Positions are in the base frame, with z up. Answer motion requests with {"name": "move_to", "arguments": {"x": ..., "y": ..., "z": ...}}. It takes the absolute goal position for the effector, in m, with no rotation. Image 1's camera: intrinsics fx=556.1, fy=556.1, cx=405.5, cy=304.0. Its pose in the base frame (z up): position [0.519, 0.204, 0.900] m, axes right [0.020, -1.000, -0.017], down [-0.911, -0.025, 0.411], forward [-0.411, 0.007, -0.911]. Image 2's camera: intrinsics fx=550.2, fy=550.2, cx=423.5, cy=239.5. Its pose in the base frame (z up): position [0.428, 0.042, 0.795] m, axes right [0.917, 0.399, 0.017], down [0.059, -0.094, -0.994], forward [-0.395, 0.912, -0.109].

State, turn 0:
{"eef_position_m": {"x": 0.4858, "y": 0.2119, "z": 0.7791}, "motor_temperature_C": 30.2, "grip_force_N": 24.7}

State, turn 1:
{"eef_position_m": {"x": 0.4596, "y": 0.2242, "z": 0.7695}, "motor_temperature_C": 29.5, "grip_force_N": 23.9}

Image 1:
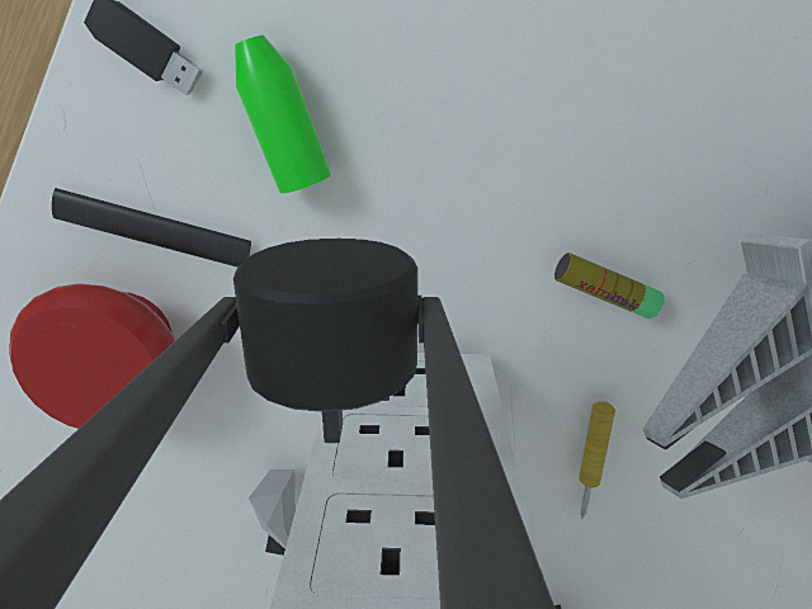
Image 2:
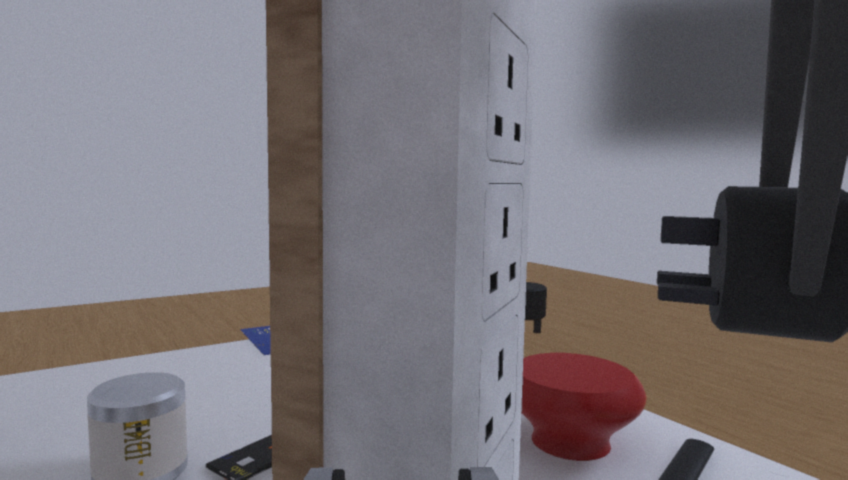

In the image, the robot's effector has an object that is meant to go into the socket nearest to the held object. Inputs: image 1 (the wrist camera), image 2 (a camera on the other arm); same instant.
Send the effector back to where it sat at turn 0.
{"name": "move_to", "arguments": {"x": 0.4858, "y": 0.2119, "z": 0.7791}}

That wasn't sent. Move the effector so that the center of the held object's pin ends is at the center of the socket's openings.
{"name": "move_to", "arguments": {"x": 0.4152, "y": 0.2088, "z": 0.7705}}

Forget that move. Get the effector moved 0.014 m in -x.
{"name": "move_to", "arguments": {"x": 0.4456, "y": 0.2242, "z": 0.7695}}
